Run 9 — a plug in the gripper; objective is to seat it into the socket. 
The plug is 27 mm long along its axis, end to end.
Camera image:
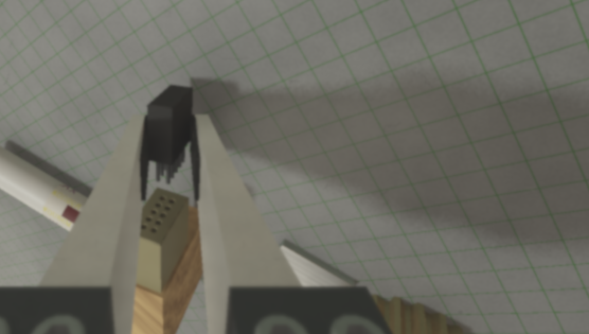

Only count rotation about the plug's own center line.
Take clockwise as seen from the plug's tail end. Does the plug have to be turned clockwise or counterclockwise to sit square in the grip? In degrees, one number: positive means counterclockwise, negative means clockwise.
22
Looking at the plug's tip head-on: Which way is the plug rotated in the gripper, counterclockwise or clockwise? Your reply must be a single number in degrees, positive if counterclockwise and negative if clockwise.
22
